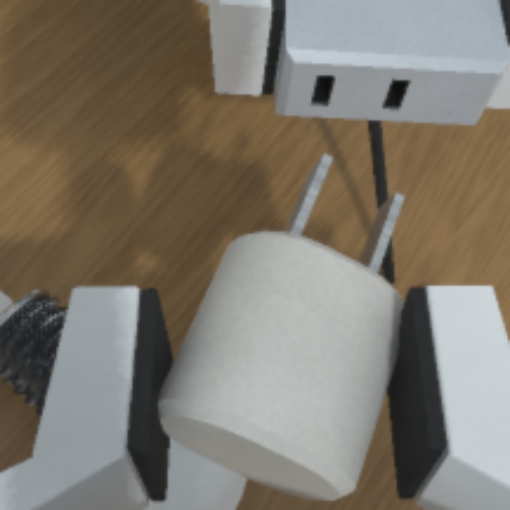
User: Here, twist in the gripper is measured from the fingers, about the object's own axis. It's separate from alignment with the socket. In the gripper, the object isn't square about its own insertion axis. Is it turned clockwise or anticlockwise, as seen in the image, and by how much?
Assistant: clockwise, 19°
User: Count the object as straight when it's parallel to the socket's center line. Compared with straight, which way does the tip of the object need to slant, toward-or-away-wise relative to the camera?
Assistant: Toward the camera
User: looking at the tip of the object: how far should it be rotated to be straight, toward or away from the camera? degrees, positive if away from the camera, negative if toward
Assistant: -5°
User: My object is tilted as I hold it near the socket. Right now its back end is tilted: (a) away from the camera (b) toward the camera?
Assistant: b
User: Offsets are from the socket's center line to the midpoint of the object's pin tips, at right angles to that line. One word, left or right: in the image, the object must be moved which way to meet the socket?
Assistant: right
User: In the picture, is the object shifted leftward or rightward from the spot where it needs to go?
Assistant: It's shifted leftward.
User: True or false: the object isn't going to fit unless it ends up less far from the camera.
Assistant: False
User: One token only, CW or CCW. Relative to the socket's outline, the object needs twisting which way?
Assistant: CCW
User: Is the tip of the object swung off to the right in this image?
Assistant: Yes.
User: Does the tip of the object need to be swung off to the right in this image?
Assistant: No.
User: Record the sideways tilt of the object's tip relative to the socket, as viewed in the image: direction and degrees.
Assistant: Right, 21°
